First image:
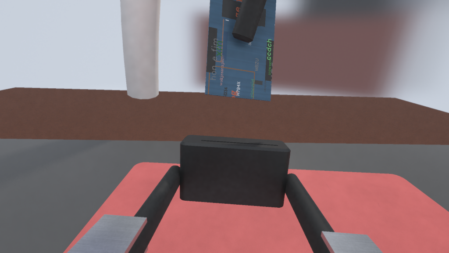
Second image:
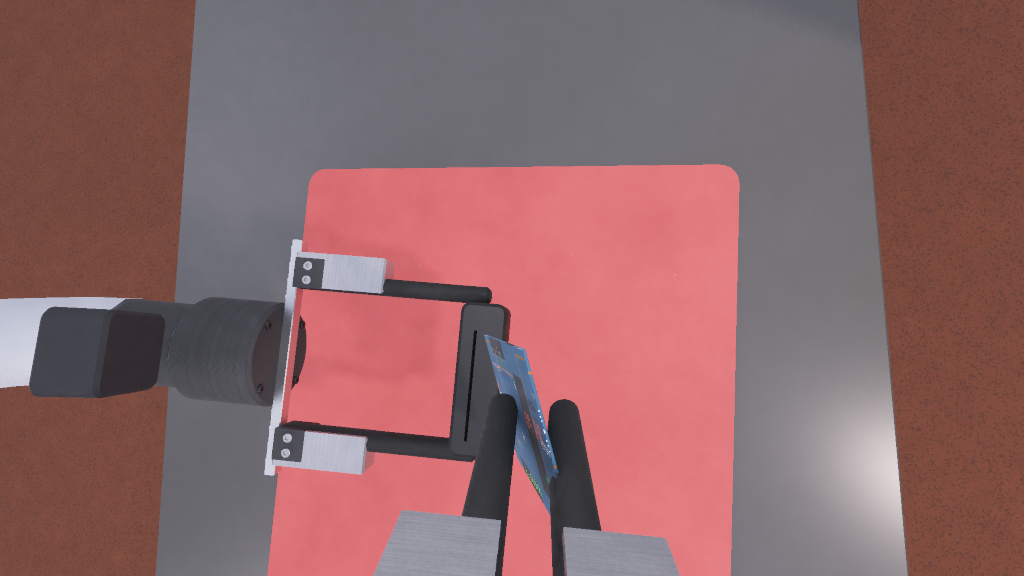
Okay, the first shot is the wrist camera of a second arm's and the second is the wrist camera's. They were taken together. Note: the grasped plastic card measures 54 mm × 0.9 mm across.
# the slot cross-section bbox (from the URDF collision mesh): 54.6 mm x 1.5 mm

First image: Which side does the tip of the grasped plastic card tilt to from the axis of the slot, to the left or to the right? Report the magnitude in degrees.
1° right

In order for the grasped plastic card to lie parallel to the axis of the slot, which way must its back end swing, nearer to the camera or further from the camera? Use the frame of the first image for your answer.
nearer

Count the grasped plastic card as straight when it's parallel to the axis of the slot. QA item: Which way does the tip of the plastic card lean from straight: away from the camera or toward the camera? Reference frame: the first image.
The tip leans 12° toward the camera.

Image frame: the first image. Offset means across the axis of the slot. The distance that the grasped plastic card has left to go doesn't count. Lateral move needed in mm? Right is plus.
2 mm

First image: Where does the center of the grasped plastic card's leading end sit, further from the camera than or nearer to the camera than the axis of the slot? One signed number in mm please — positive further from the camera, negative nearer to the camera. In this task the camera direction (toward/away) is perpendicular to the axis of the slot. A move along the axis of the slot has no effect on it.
+17

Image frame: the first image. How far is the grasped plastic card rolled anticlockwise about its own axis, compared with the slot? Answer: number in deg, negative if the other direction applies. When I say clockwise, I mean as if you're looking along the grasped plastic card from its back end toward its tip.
+20

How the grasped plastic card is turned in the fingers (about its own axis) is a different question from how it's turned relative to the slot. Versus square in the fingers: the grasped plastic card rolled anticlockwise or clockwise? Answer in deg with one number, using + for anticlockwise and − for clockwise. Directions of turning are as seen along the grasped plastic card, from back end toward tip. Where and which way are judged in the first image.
+20
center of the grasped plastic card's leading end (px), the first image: (239, 98)
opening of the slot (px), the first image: (239, 142)
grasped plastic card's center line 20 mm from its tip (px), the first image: (240, 71)
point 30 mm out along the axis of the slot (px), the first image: (242, 100)
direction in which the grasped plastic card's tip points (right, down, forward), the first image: [-0.06, 1.00, 0.01]
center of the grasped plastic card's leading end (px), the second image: (501, 395)
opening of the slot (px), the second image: (470, 385)
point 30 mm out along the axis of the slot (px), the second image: (461, 395)
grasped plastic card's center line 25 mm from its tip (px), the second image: (511, 407)
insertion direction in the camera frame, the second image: [0.04, 0.07, 1.00]
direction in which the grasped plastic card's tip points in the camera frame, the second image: [-0.17, 0.06, 0.98]
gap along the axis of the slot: 31 mm
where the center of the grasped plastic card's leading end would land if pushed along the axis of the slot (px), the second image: (505, 385)
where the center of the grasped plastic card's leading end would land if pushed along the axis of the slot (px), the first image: (236, 136)

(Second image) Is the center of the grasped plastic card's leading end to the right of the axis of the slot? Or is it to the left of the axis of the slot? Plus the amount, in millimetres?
17 mm right
